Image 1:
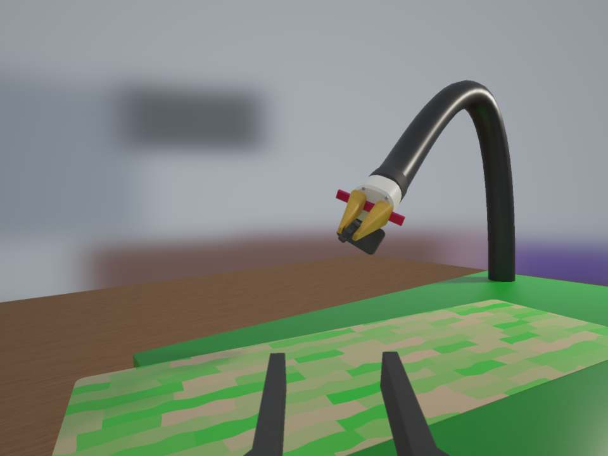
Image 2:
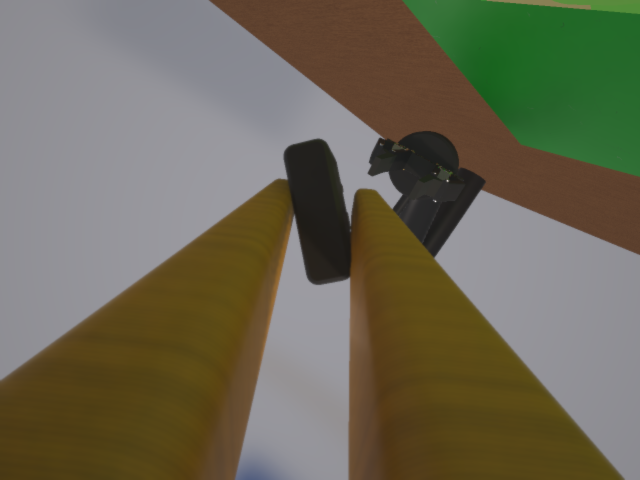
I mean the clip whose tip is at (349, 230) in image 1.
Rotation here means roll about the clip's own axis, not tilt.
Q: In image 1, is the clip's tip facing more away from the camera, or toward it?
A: Toward

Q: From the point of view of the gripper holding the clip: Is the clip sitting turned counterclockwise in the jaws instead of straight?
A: Yes

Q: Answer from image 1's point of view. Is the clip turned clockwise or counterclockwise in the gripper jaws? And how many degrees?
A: 18° clockwise
